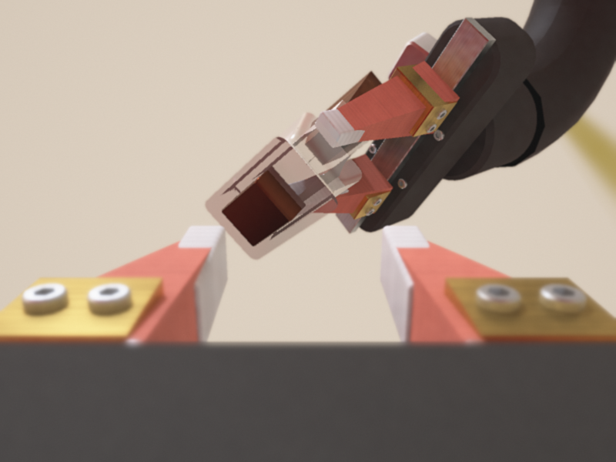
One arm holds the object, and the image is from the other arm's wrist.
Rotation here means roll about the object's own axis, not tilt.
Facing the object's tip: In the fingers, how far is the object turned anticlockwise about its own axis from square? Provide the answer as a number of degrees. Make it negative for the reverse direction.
-18

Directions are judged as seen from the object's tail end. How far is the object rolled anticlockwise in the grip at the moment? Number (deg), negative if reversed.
18

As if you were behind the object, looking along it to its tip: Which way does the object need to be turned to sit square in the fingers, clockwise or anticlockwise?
clockwise

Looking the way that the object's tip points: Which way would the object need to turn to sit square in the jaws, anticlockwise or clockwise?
clockwise
